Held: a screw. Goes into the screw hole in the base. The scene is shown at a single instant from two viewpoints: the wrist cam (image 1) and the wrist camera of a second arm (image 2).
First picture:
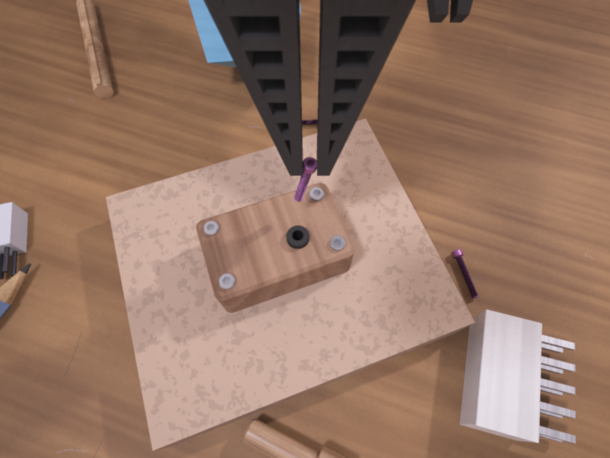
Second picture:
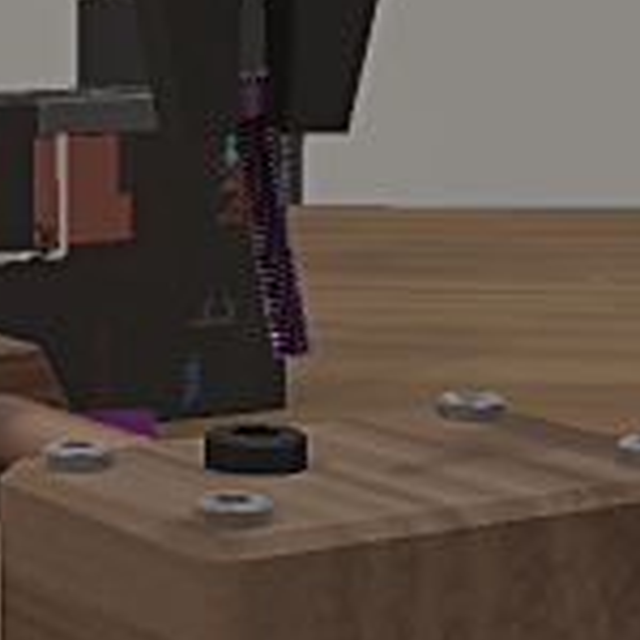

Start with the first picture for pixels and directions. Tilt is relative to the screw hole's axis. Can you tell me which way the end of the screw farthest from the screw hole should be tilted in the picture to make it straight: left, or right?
Left

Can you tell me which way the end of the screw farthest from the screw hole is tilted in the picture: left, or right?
Right

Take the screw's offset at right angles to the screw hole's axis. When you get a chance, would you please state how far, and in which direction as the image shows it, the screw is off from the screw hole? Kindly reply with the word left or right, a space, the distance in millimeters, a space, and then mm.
right 0.9 mm

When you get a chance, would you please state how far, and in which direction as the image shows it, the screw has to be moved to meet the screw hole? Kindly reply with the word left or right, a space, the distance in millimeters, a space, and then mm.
left 0.9 mm

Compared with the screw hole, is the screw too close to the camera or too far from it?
Too far
